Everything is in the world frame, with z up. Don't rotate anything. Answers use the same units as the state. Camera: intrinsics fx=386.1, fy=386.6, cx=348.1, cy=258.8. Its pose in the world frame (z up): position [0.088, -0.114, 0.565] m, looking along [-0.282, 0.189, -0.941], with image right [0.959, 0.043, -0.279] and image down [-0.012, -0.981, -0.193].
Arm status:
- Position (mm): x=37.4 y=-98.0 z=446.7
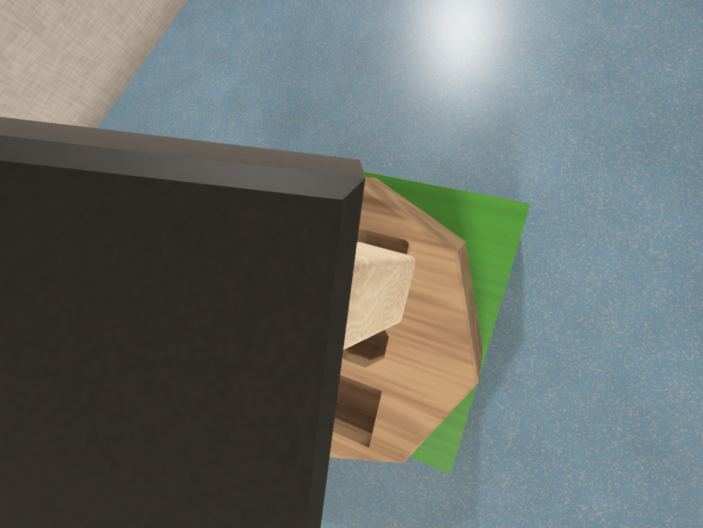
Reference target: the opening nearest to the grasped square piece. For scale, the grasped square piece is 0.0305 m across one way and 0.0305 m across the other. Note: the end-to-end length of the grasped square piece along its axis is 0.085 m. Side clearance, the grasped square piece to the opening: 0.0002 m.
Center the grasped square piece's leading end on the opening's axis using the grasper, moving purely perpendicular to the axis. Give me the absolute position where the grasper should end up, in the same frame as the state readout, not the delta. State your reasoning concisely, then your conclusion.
Now at x=37.4 y=-98.0 z=446.7
Move by x=-11.0 y=3.8 z=0.3
x: 37.4 - 11.0 = 26.4
y: -98.0 + 3.8 = -94.2
z: 446.7 + 0.3 = 447.0
So: x=26.4 y=-94.2 z=447.0
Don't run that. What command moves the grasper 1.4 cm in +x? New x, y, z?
x=51.4 y=-98.0 z=446.7
